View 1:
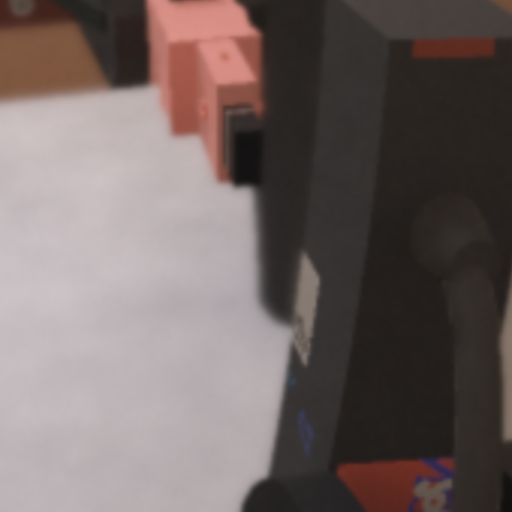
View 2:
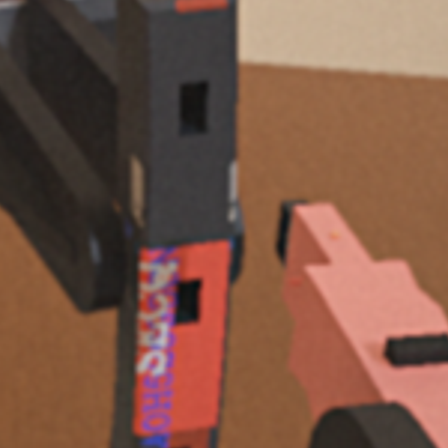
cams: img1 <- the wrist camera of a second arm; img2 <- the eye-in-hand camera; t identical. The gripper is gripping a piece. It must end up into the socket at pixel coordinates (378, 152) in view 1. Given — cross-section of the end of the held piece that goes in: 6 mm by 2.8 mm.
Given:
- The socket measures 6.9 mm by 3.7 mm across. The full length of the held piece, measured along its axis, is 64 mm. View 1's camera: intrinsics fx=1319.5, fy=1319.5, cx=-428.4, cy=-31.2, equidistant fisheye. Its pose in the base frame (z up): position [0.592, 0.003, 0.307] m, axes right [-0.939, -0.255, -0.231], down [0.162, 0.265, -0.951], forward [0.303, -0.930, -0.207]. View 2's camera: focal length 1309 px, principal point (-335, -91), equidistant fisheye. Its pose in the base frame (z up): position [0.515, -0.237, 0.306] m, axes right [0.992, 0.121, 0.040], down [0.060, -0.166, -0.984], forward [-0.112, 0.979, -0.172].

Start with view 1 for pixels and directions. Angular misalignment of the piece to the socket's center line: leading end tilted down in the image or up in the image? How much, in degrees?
down, 2°
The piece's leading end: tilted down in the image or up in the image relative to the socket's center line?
down
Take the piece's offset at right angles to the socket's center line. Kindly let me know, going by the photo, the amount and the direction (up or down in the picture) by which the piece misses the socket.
Down, 7.6 mm
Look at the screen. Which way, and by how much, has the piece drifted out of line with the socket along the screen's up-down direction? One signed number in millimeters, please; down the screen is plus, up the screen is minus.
+7.6 mm
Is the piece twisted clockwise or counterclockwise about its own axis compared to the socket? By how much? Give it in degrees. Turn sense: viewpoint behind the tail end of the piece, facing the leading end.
clockwise, 5°
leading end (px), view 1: (248, 159)
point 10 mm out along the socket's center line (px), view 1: (344, 112)
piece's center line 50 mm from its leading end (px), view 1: (180, 12)
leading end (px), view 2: (289, 224)
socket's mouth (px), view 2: (193, 108)
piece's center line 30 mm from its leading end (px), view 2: (376, 362)
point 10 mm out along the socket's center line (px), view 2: (215, 141)
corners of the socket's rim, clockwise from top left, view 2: (178, 83), (208, 80), (207, 133), (178, 137)
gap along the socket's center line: 18.3 mm
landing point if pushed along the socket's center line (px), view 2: (242, 157)
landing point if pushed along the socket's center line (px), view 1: (295, 238)
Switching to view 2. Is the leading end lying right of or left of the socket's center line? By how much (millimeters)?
right, 7.3 mm
